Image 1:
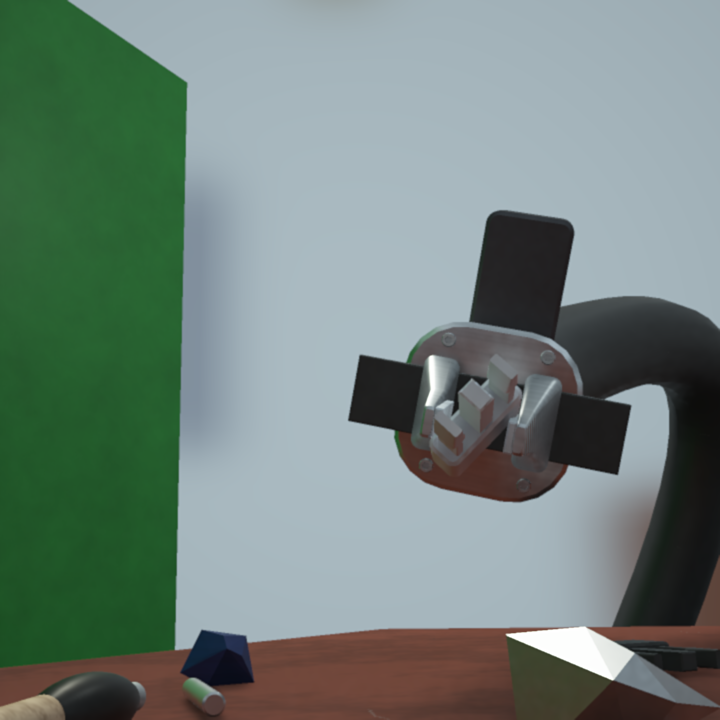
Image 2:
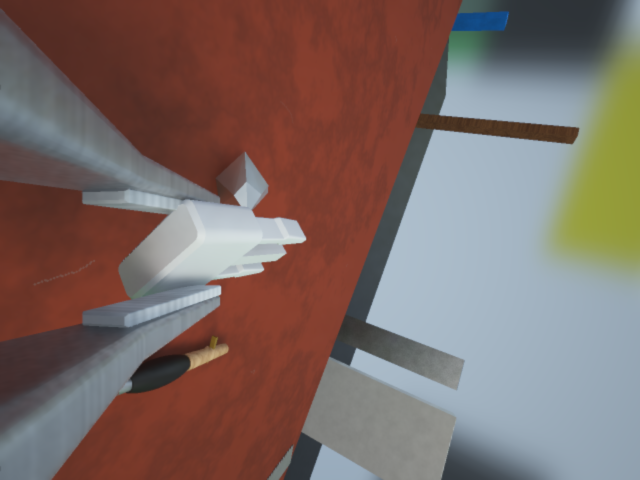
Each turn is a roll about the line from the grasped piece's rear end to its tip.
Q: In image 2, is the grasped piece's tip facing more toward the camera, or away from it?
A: away

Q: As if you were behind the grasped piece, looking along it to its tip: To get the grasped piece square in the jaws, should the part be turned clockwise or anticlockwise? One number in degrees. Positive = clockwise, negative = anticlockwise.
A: 32

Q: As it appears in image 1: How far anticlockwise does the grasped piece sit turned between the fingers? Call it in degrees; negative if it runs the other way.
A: -32

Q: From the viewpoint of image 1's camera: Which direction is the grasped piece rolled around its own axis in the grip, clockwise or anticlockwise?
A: clockwise
